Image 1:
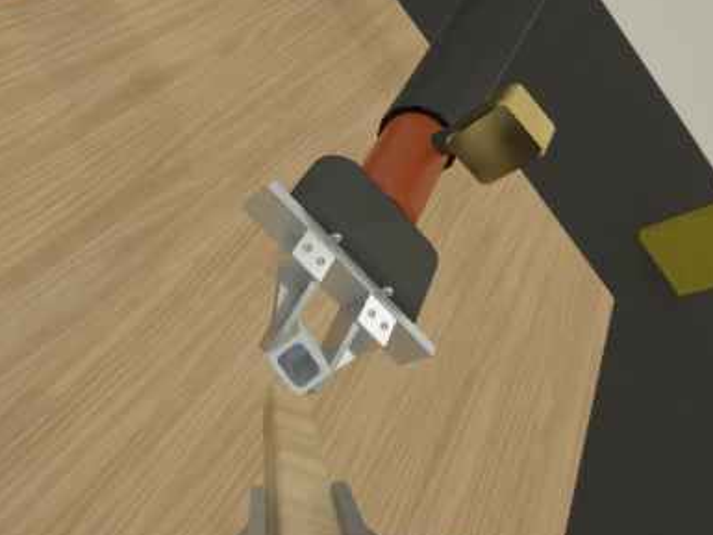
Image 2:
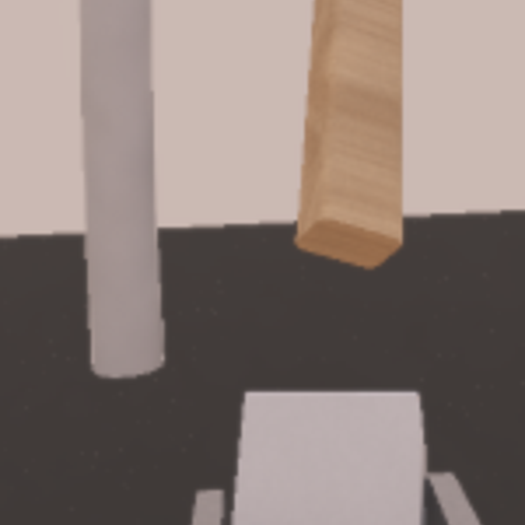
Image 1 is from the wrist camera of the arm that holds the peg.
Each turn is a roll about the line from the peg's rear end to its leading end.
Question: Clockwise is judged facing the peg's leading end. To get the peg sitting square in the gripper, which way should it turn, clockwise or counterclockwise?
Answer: clockwise

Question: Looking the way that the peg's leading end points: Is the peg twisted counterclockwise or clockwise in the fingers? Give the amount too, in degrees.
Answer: clockwise, 22 degrees

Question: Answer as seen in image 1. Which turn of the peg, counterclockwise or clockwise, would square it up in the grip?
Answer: counterclockwise

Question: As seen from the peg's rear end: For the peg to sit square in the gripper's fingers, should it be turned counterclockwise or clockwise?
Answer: counterclockwise
